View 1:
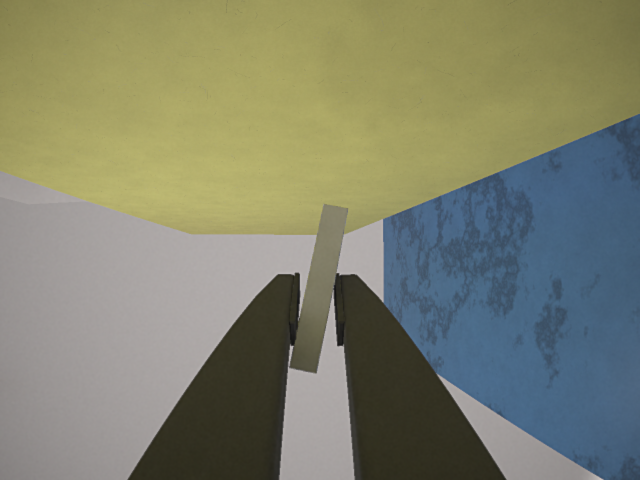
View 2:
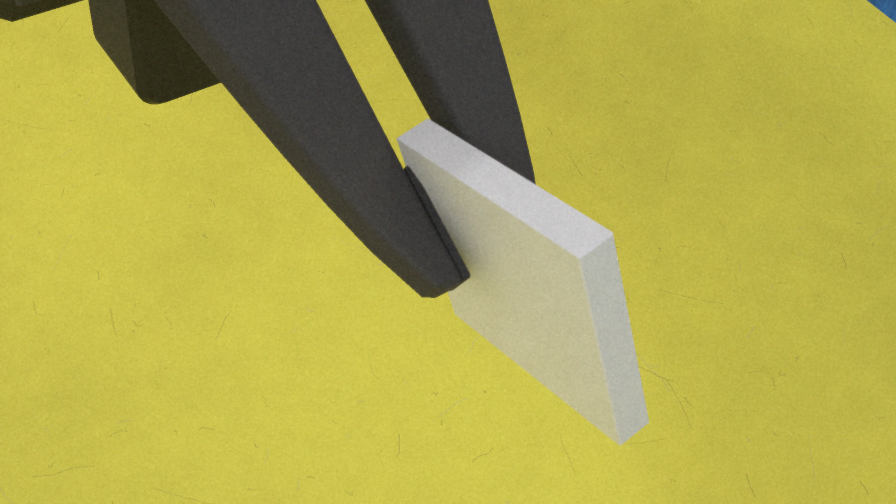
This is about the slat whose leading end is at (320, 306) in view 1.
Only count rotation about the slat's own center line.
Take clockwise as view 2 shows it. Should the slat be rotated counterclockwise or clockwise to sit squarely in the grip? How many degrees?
clockwise, 11.2°

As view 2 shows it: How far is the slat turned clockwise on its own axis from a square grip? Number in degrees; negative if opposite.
-11.2

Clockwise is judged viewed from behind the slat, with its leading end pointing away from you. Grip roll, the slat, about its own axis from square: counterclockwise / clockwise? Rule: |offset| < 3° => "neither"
clockwise
